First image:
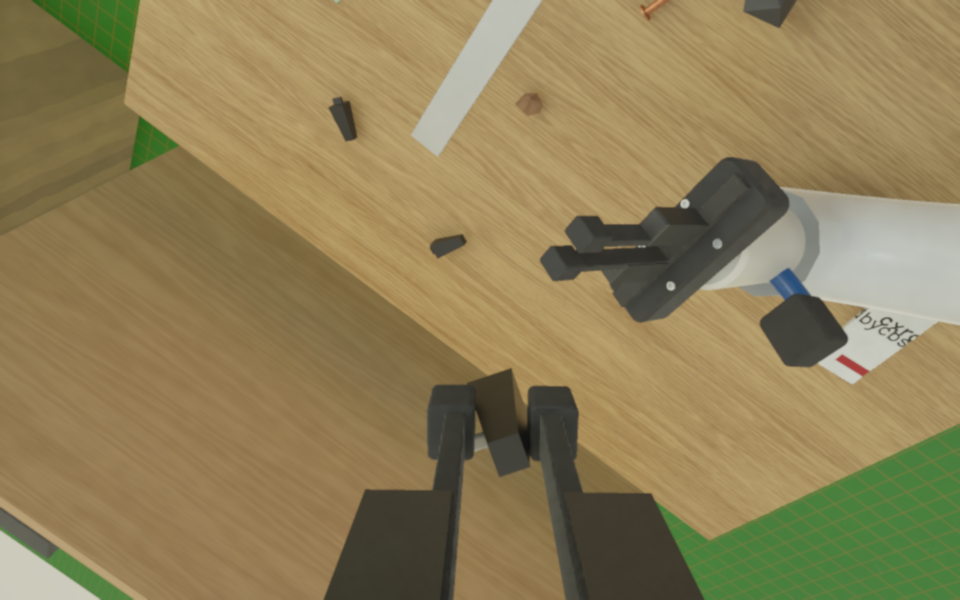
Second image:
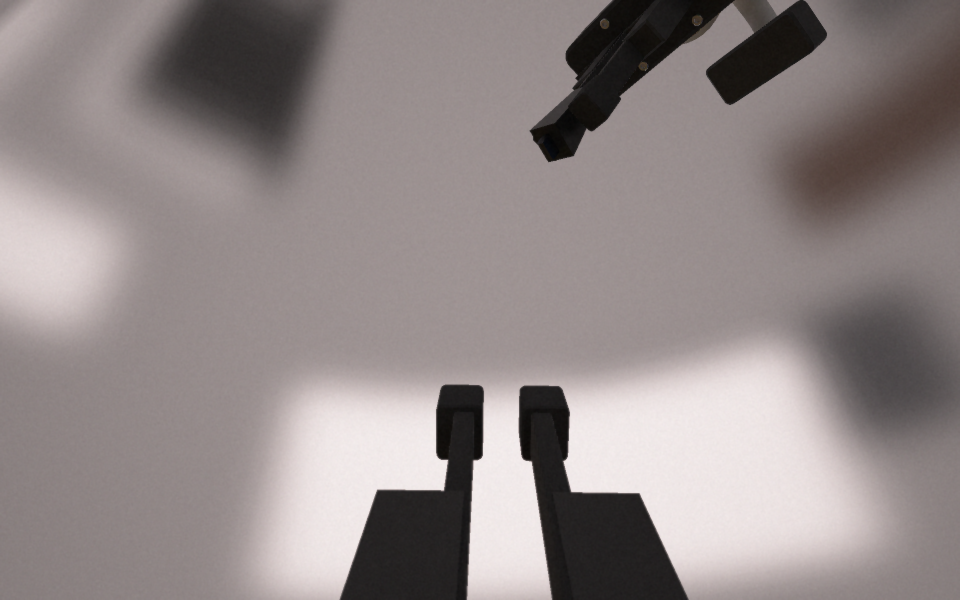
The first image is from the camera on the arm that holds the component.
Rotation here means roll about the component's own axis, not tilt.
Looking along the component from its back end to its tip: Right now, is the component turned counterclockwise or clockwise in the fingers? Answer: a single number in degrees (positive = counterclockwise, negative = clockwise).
19
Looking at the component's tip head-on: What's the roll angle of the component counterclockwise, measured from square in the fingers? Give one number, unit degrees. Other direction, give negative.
-19
